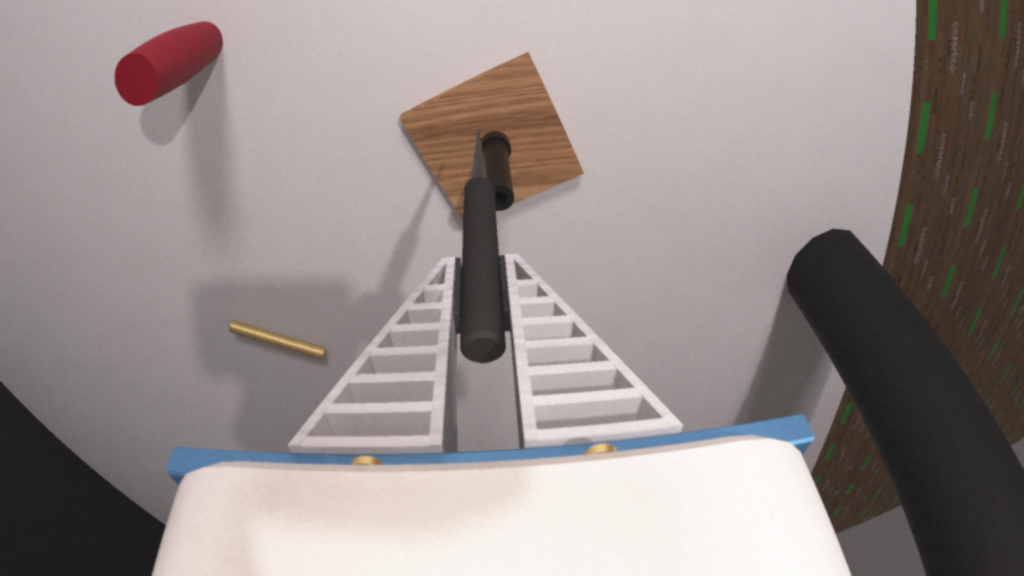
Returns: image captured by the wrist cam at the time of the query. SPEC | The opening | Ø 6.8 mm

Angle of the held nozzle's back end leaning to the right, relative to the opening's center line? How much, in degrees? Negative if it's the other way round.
0
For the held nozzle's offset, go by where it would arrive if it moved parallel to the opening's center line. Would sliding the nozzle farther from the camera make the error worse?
No
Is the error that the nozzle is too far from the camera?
No
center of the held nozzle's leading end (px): [478, 130]
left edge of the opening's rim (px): [492, 198]
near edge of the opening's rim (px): [499, 191]
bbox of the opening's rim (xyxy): [492, 191, 506, 204]
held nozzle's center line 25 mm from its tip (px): [478, 154]
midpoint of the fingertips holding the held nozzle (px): [480, 266]
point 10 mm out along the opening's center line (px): [500, 209]
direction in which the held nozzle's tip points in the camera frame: [-0.06, -0.63, 0.78]
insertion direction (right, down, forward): [-0.06, -0.63, 0.78]
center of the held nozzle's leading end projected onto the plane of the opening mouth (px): [478, 130]
